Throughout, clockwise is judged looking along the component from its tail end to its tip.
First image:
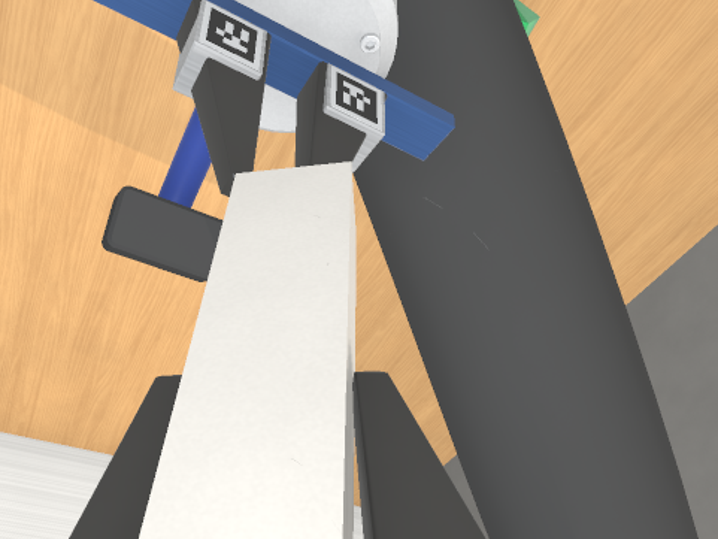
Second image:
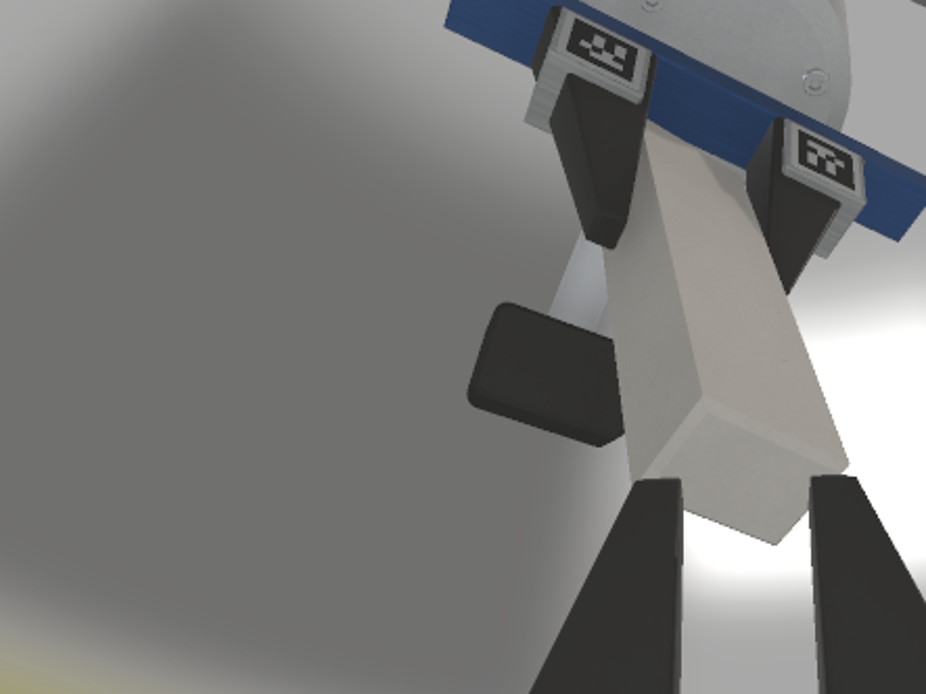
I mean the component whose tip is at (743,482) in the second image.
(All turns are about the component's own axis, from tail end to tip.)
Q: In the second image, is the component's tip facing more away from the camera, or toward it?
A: Toward

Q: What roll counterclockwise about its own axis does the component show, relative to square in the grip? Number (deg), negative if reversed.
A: 8

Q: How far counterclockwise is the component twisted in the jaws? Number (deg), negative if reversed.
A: 8
